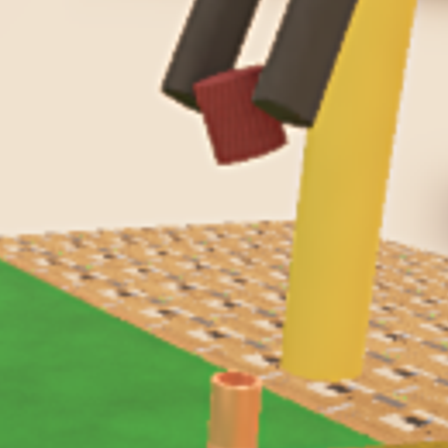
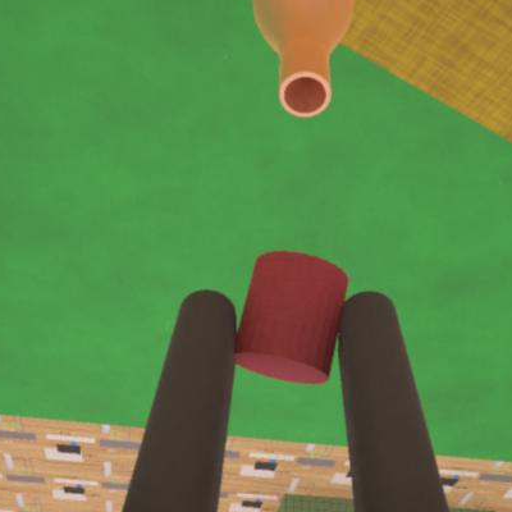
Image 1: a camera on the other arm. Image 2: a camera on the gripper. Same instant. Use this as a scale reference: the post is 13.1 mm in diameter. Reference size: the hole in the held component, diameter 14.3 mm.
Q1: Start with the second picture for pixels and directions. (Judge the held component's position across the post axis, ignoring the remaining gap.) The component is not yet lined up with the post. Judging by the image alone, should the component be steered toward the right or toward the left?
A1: Toward the right

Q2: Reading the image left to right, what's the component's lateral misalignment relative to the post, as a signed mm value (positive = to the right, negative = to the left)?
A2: -1.2 mm

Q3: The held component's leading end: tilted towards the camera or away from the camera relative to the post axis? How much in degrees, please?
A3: 20 deg towards

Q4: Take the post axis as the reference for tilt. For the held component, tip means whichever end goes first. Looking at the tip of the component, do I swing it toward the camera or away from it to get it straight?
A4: Away

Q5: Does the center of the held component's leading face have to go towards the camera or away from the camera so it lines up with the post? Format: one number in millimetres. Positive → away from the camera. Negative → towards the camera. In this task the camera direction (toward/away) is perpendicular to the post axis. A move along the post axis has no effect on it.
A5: -1.1

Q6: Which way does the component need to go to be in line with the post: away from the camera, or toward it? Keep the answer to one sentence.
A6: It needs to go toward the camera.

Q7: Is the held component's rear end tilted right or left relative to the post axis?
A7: left

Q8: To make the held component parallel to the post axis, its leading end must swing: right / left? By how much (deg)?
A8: 13 deg left
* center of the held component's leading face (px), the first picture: (252, 151)
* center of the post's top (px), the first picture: (237, 379)
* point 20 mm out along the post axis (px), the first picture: (243, 304)
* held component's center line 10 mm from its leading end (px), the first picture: (241, 113)
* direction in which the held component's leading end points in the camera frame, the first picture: [0.22, 0.87, 0.45]
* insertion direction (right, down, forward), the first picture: [-0.14, 0.95, 0.27]
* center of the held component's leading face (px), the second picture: (302, 271)
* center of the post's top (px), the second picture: (305, 95)
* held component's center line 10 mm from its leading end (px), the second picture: (291, 319)
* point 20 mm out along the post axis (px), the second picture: (305, 144)
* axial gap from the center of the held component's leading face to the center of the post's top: 58.9 mm
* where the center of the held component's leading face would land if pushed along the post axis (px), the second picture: (300, 99)
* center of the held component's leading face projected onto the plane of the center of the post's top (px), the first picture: (230, 378)

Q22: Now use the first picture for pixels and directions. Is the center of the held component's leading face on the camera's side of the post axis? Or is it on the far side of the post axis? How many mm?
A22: 0.2 mm to the camera's side
